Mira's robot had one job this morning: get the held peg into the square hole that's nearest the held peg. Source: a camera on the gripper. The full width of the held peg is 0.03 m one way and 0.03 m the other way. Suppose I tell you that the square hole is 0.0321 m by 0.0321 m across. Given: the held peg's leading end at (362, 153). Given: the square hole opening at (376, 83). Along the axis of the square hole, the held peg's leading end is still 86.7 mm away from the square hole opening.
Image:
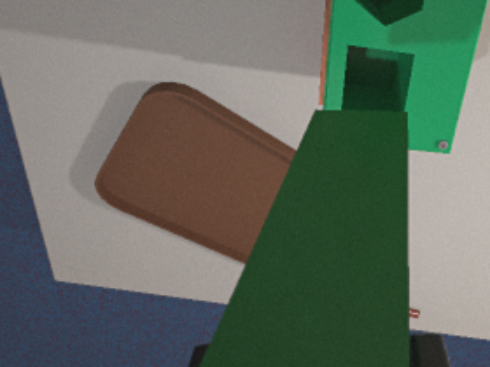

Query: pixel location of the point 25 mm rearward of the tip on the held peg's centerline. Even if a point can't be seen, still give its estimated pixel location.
(355, 189)
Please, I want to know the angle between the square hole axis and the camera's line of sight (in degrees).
18 deg
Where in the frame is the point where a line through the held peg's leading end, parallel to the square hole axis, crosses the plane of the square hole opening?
(352, 77)
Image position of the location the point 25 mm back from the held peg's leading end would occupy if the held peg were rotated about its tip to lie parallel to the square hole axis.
(366, 189)
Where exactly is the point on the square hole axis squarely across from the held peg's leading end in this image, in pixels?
(397, 161)
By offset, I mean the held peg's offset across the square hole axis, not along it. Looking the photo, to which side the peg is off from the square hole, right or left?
Left
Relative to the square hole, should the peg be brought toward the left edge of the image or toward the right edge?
It should be brought toward the right edge.
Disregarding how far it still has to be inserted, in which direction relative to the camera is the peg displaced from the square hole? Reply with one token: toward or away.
toward
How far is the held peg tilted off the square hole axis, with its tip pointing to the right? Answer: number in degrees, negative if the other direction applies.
7
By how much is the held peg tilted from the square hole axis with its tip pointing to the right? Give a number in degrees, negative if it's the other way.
7
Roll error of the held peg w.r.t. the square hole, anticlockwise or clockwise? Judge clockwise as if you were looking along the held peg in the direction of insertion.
Anticlockwise
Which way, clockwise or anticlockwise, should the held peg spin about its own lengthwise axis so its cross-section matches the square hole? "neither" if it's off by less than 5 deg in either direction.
Clockwise
